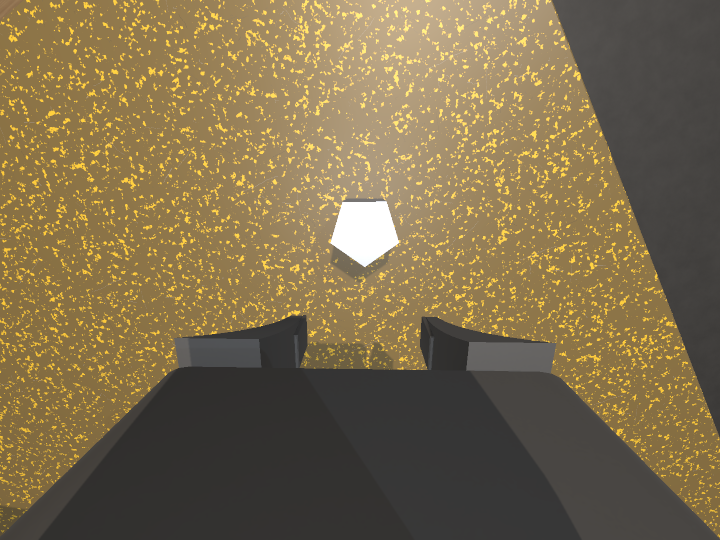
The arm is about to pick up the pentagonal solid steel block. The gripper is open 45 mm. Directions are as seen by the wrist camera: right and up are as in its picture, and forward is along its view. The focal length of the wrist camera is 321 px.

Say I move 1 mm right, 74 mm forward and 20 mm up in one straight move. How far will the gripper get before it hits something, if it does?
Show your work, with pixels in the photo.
Path of the gripper's tip: (363, 330) to (364, 275)
Height above the table: 137 mm to 61 mm
Nothing is in the way.
Answer: All the way

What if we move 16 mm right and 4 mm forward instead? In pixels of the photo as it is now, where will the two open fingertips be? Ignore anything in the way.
(347, 328) and (457, 329)

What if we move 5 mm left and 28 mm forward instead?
(305, 319) and (398, 320)
